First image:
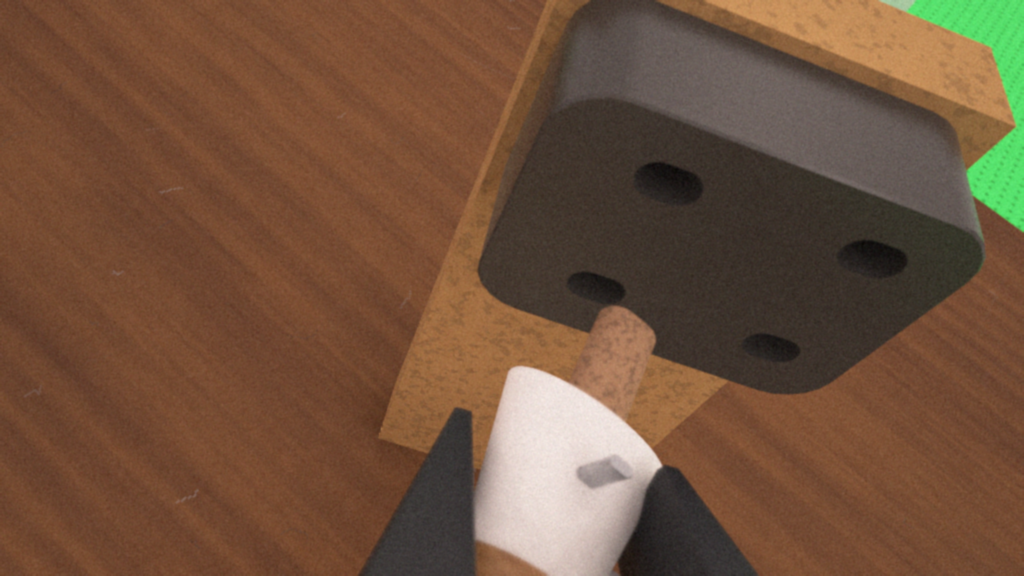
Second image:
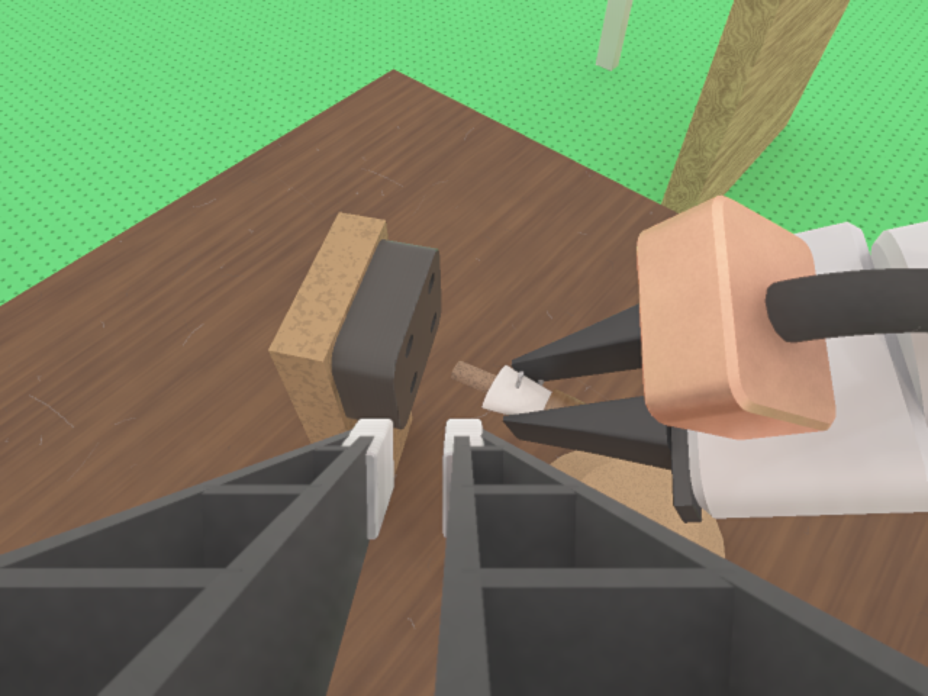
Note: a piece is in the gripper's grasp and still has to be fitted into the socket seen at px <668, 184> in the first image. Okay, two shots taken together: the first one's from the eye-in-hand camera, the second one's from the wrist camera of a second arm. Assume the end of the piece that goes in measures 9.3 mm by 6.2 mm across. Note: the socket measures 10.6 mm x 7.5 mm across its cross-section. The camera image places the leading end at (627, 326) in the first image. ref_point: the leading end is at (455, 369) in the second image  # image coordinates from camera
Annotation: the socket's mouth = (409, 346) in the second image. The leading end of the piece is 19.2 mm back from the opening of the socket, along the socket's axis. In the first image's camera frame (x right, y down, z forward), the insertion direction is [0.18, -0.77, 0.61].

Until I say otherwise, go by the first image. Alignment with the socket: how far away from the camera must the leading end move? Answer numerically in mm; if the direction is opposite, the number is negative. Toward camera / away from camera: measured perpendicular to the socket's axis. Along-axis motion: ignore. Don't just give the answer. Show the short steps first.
The first image: leading end at (627, 326), socket at (668, 184)
The second image: leading end at (455, 369), socket at (409, 346)
Let g be the gap along the axis, d the offset away from the first image's camera, and s the offset to the right in the first image
s ≈ -3.8 mm
In the first image it looks 20.6 mm out along the axis: 0.69 g + 0.72 d + 0.02 s = 20.6
In the second image it looks 20.7 mm out along the axis: 0.98 g + 0.21 d + 0.04 s = 20.7
Solving: g = 19.0 mm, d = 10.5 mm
=> -10.5
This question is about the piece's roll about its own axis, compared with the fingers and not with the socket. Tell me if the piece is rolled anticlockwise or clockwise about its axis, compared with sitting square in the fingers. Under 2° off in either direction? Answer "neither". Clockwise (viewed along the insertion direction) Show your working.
Across its leading end, its midline runs from (605, 308) to (649, 344)
Square in the fingers, that would run from (601, 311) to (653, 342)
So it's rolled about 14° clockwise
=> Clockwise
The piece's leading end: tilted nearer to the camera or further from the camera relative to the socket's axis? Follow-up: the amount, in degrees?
Further, 4°
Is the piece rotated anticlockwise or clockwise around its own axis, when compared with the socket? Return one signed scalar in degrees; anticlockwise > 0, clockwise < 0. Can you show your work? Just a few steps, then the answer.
Across its leading end, its midline runs from (605, 308) to (649, 344)
Matched to the socket, that would run from (601, 312) to (654, 341)
So it's rolled about 16° clockwise
=> -16
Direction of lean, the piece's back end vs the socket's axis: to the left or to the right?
Left
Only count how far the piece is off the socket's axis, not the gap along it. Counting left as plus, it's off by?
3.8 mm
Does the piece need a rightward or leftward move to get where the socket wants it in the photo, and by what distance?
Rightward, 3.8 mm
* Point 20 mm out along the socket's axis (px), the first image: (659, 289)
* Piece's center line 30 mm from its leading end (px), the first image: (553, 506)
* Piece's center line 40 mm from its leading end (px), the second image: (545, 407)
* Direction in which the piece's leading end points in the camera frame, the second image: [-0.90, -0.37, 0.24]
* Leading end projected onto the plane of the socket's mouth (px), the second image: (411, 360)
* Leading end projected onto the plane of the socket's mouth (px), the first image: (638, 229)
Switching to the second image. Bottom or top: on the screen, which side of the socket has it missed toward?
bottom
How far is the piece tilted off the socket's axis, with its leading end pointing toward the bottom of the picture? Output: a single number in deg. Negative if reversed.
-11
